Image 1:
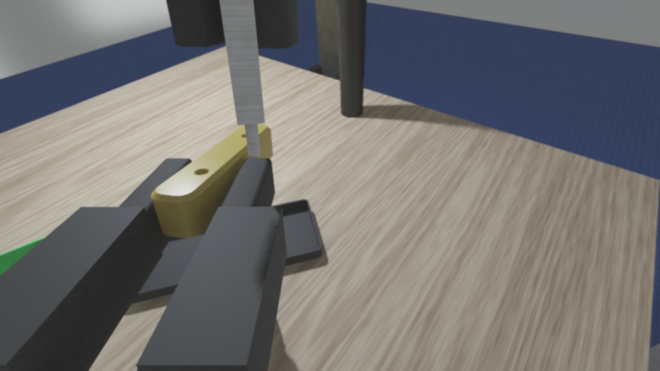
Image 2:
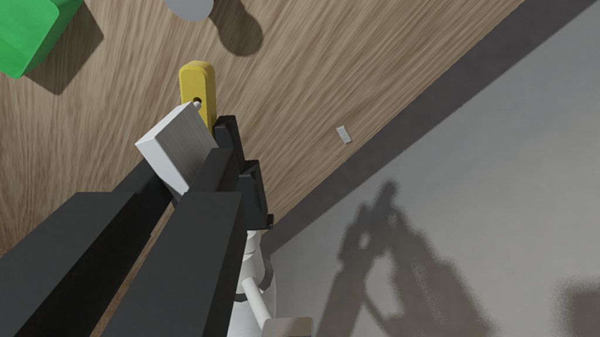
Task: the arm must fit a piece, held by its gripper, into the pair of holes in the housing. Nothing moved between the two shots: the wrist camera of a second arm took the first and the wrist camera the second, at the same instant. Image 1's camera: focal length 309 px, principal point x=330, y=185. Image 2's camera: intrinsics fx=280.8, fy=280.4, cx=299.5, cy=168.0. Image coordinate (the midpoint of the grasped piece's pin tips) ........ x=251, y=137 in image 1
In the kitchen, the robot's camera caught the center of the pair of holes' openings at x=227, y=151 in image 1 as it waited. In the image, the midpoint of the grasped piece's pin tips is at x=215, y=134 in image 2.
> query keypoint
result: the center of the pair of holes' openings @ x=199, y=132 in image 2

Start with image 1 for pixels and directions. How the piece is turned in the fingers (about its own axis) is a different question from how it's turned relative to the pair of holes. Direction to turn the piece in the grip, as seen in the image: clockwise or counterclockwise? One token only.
clockwise
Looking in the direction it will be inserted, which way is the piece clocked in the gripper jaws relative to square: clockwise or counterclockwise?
Counterclockwise
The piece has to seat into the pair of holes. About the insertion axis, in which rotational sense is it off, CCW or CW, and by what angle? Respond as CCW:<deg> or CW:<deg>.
CCW:27
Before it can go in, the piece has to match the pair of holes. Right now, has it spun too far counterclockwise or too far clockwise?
counterclockwise
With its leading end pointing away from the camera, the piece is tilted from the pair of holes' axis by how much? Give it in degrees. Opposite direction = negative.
0
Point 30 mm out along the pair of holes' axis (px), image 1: x=216, y=88
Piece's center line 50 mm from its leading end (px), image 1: x=237, y=17
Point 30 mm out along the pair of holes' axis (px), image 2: x=185, y=151
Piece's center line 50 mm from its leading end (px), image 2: x=191, y=173
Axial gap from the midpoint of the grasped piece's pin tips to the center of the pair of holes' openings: 0.0073 m
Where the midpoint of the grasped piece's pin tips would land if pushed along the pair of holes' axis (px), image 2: x=217, y=130
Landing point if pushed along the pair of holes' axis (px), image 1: x=253, y=151
